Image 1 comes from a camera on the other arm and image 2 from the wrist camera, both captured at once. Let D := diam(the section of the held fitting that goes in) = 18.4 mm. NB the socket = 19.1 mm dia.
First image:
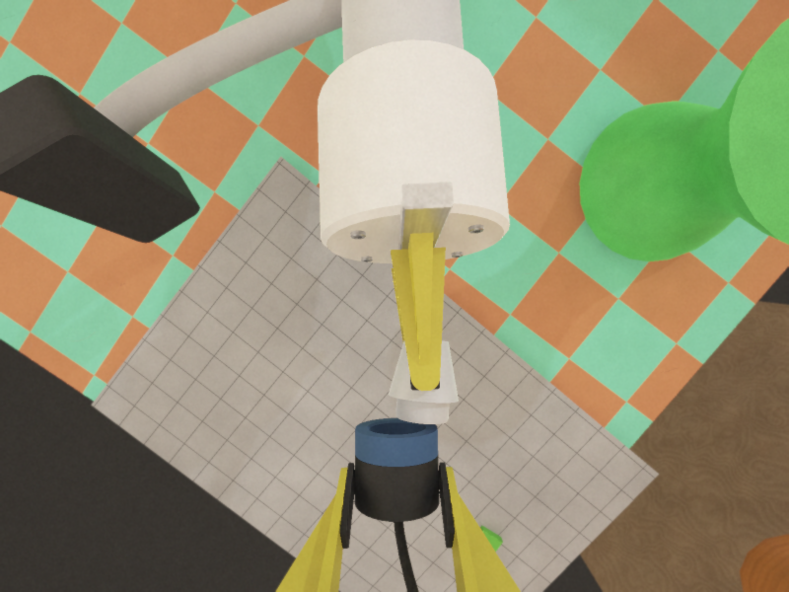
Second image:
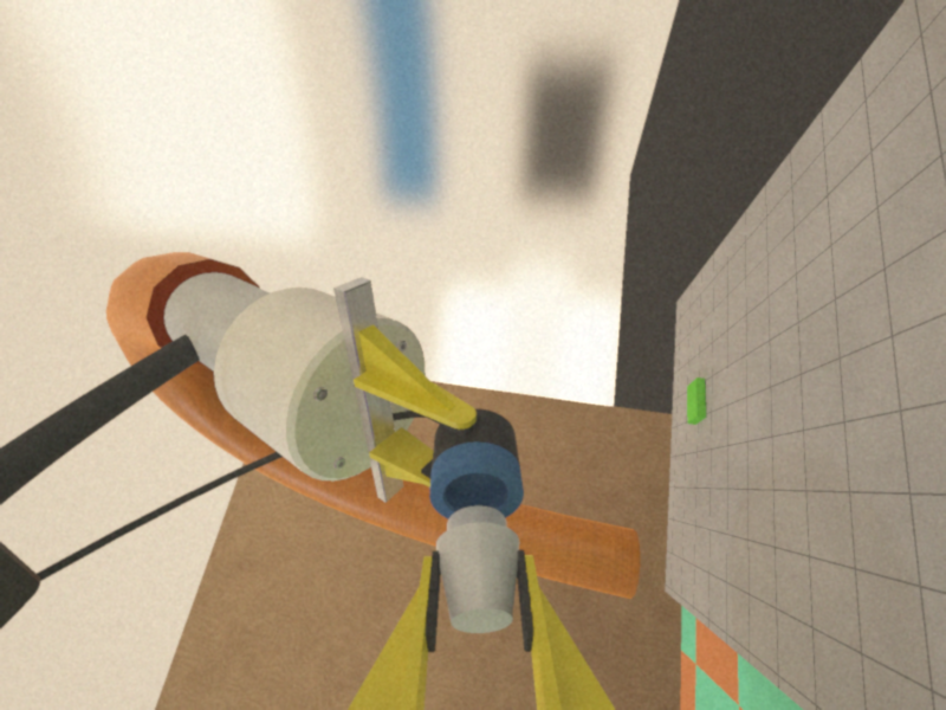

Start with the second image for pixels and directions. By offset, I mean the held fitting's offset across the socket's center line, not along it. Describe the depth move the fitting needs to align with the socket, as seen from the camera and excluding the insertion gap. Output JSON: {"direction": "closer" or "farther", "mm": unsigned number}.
{"direction": "closer", "mm": 9}
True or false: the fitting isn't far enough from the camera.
False
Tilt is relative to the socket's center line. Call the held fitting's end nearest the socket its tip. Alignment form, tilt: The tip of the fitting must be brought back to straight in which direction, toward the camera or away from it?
The tip must be brought back 4.8° away from the camera.
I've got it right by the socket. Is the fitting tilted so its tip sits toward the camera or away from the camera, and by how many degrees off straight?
Tip toward the camera, 4.8°
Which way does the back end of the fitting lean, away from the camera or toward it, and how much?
Away from the camera, 4.8 degrees.
